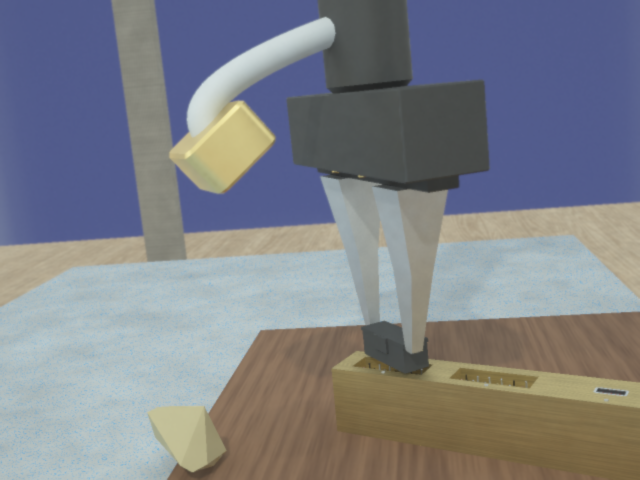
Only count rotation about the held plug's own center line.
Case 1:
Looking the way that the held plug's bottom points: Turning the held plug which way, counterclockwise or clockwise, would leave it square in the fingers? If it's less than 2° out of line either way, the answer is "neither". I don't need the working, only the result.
Clockwise
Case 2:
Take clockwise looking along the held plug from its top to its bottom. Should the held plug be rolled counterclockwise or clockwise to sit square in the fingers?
Clockwise
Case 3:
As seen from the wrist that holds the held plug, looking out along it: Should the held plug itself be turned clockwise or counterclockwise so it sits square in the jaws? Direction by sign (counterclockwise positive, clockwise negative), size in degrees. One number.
-7
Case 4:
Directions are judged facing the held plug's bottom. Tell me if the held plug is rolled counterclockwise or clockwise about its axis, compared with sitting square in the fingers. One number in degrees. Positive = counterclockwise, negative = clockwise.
-7
